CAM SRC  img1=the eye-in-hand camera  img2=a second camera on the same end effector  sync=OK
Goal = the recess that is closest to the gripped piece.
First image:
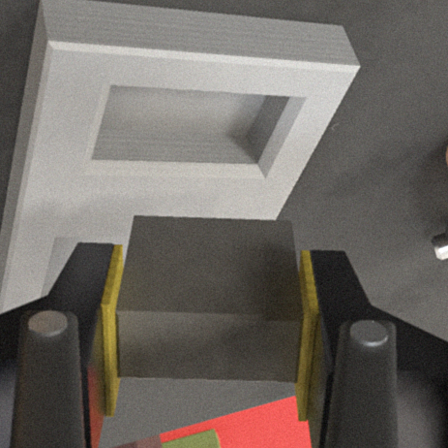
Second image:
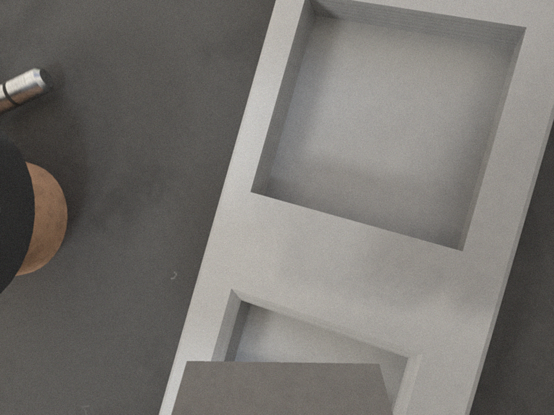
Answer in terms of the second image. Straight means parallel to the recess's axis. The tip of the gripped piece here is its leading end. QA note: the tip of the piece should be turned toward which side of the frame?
Right
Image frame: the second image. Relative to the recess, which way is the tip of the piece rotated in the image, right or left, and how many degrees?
Left, 12.3 degrees
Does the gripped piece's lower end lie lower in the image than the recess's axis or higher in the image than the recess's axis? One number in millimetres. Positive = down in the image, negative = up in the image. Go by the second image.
-3.8
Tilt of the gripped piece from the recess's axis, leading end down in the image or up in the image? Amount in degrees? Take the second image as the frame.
Up, 25.3°
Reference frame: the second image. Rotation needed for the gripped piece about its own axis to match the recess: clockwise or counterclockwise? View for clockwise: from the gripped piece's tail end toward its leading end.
Clockwise
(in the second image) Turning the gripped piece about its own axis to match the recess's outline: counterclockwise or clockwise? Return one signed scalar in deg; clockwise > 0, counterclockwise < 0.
12.6
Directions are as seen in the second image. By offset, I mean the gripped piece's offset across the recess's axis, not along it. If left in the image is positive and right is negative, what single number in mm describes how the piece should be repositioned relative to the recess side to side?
+1.1 mm
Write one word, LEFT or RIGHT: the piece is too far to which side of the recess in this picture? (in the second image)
RIGHT
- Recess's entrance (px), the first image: [192, 136]
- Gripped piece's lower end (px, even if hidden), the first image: [212, 246]
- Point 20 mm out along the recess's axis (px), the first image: [216, 224]
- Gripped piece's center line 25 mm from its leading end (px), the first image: [209, 335]
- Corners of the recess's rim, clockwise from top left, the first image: [113, 93], [293, 104], [259, 172], [92, 167]
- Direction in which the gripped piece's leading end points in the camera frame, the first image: [-0.01, -0.49, 0.87]
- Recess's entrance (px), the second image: [305, 378]
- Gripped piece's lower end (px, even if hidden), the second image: [282, 393]
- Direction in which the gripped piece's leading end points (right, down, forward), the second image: [0.02, -0.36, 0.93]
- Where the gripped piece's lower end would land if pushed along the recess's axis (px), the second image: [311, 357]
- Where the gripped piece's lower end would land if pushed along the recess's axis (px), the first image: [186, 150]
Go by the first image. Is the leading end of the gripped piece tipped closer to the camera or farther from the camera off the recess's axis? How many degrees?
Farther, 27.4°
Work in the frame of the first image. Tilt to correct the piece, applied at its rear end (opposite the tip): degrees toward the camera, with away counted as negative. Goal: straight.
-27.4°
